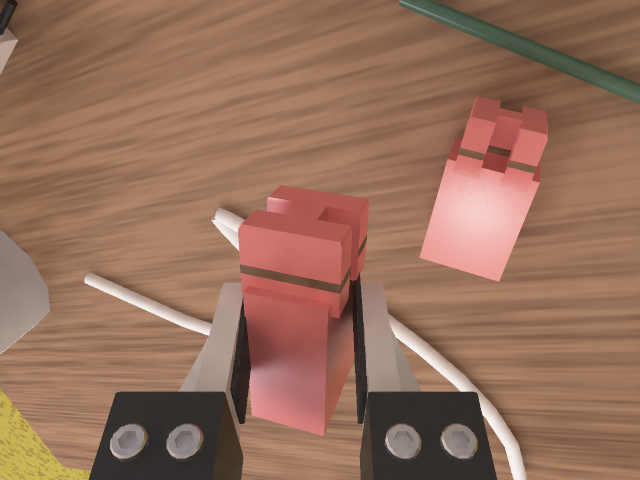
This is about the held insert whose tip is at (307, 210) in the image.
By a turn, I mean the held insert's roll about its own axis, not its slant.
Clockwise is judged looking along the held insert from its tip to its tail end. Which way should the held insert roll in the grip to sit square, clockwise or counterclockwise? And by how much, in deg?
18° counterclockwise
